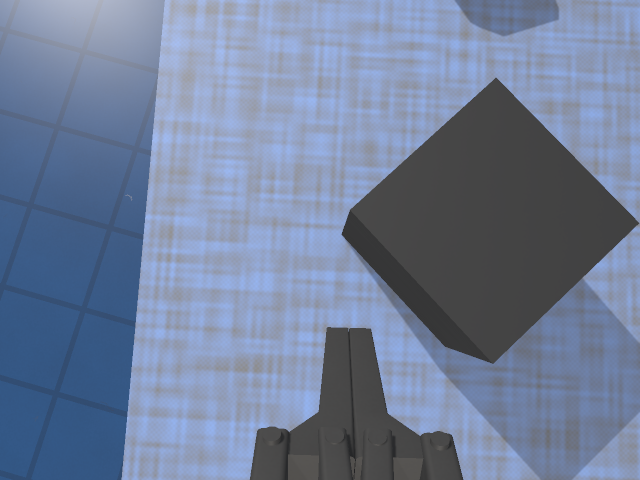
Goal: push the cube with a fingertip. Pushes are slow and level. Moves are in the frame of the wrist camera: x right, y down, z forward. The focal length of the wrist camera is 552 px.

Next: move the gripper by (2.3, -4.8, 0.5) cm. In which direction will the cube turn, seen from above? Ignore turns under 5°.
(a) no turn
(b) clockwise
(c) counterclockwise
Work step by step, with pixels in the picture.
The push goes from (347, 350) to (415, 200).
In the picture, it goes mostly up.
The center of mass is at (467, 229). Projected to the push's height, it's at (486, 220).
The push's line passes left of the center of mass.
Pushing up, left of the center of mass, turns it clockwise.
Answer: b
